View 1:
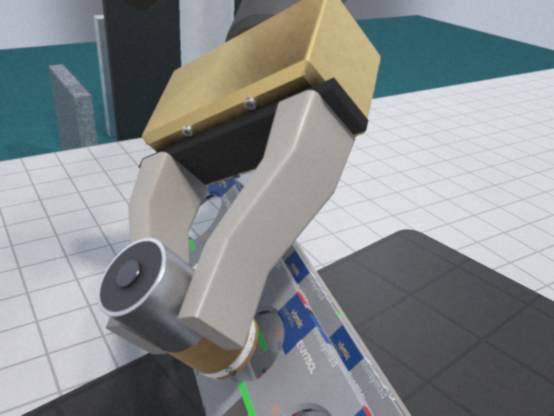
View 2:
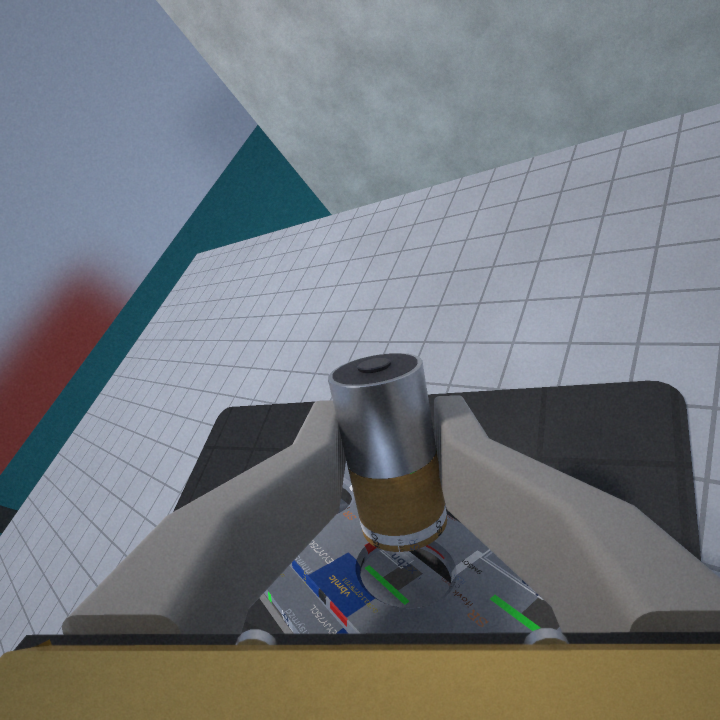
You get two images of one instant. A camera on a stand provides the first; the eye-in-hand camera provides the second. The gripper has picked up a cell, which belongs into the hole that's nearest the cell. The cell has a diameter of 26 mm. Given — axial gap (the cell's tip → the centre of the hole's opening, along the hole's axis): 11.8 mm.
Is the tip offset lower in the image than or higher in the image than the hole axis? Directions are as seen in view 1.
Lower
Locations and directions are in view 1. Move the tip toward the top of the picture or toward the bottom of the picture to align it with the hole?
Up
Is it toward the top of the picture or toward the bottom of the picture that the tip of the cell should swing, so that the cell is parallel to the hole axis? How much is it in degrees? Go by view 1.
4° up
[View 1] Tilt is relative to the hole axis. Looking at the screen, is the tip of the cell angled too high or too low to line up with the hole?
Too low
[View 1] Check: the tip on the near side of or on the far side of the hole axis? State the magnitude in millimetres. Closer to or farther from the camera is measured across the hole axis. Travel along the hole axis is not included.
2 mm to the near side
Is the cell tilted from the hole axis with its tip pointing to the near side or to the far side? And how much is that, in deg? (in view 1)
9° to the far side
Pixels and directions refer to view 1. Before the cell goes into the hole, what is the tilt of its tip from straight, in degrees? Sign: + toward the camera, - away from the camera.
-9°
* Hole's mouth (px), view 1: (253, 343)
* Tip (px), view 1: (227, 343)
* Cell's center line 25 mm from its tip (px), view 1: (183, 312)
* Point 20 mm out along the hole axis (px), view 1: (214, 320)
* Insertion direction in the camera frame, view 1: [0.65, 0.53, 0.55]
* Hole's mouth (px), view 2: (405, 566)
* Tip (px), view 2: (404, 522)
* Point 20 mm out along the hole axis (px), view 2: (406, 509)
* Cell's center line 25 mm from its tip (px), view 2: (390, 449)
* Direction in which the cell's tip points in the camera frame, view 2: [0.19, 0.94, 0.28]
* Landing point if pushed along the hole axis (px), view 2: (403, 554)
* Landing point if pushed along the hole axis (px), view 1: (250, 356)
